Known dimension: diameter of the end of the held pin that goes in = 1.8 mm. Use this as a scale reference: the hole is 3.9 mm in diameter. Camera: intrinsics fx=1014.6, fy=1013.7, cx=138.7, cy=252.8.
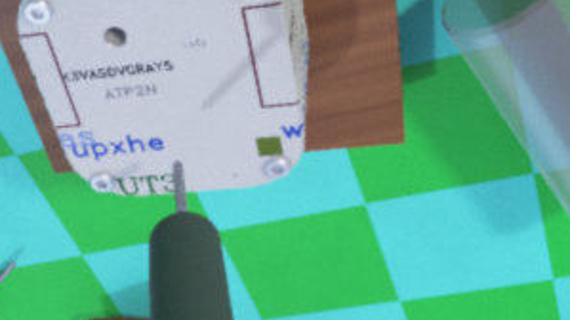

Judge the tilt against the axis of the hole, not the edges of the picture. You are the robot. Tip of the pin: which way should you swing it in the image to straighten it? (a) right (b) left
a

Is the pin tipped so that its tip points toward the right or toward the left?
Its tip points toward the left.

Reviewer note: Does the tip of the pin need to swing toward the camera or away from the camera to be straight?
The tip needs to swing 23.1° toward the camera.

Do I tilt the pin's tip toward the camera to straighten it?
Yes.

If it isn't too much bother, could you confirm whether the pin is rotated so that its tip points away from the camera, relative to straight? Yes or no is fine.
Yes

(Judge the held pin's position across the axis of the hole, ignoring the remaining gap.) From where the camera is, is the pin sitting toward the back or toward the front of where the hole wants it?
back

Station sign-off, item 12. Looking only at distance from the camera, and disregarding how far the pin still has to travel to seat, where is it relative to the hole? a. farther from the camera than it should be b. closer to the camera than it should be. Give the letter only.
a

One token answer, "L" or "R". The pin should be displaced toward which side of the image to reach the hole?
L
